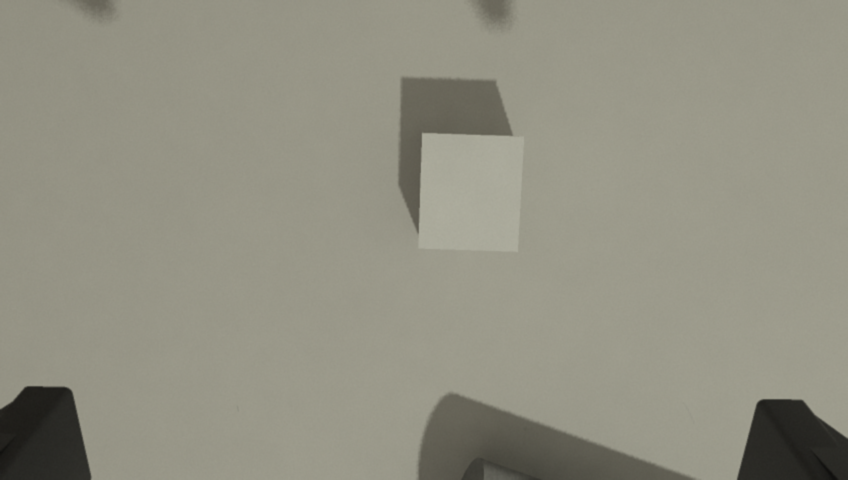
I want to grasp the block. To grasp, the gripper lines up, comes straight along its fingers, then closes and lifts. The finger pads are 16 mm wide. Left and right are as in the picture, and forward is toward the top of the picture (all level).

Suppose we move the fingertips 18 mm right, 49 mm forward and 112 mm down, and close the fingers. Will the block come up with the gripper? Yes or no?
Yes

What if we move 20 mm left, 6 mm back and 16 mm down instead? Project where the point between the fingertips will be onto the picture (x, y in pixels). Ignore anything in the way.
(307, 432)

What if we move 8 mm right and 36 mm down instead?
(454, 365)

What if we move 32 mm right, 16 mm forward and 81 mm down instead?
(533, 254)

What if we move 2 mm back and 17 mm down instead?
(415, 408)
